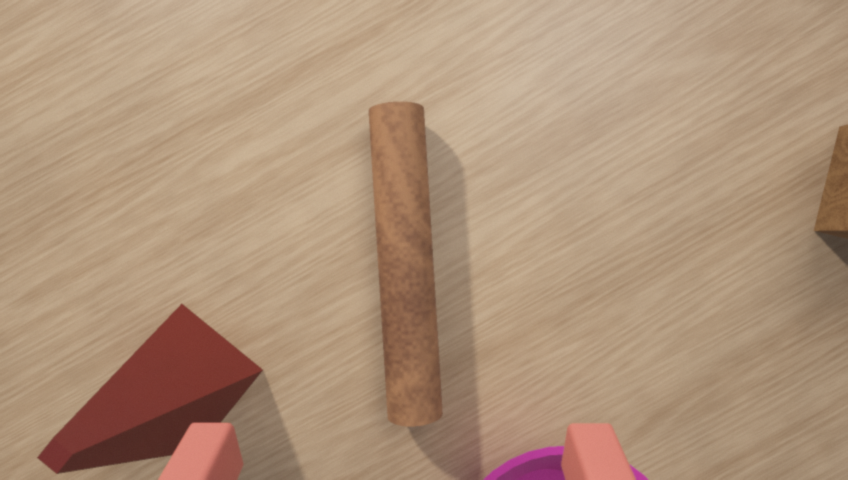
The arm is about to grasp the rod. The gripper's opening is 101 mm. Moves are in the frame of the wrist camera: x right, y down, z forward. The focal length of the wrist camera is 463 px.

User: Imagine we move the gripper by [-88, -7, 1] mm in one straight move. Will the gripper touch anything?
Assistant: Yes
